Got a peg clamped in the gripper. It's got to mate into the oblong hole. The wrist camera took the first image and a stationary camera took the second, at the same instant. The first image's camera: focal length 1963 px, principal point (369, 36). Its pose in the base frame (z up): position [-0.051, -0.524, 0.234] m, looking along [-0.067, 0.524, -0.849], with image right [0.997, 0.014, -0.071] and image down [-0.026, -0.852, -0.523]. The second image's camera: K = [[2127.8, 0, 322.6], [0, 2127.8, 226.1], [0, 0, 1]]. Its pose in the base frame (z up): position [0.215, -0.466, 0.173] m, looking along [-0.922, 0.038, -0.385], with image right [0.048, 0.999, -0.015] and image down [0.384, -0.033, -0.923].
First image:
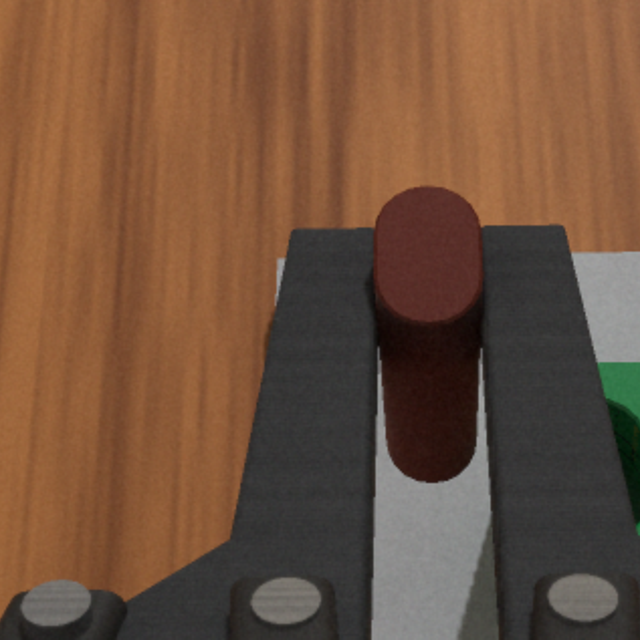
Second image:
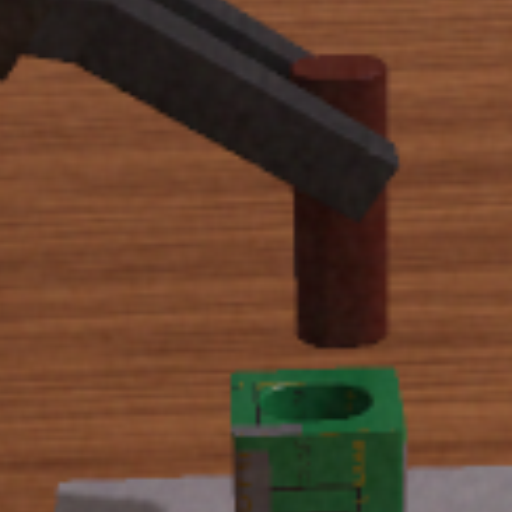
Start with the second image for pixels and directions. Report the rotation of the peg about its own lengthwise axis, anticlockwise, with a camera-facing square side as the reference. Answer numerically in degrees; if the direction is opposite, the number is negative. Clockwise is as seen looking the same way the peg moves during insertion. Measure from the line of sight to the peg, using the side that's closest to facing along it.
+4
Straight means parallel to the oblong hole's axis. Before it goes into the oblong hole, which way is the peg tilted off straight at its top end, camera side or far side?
Camera side
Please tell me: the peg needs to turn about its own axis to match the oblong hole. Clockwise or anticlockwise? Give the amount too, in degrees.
clockwise, 1°
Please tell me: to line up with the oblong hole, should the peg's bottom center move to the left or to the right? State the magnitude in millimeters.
left, 3.8 mm
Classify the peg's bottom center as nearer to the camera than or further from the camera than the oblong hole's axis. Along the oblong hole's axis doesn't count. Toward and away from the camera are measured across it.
further
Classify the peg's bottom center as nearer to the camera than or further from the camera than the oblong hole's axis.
further
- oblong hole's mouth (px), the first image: (593, 469)
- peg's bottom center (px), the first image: (431, 422)
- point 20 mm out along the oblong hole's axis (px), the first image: (599, 397)
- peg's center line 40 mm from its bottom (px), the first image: (428, 256)
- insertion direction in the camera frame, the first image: [0.07, 0.52, 0.85]
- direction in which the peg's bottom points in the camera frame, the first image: [0.03, 0.52, 0.85]
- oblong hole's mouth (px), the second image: (316, 400)
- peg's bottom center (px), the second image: (342, 333)
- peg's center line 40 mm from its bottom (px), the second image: (338, 70)
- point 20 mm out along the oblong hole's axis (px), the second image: (313, 265)
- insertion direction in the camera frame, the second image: [0.02, 0.92, 0.38]
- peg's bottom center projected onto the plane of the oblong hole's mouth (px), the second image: (342, 346)
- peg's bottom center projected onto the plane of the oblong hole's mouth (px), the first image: (432, 429)
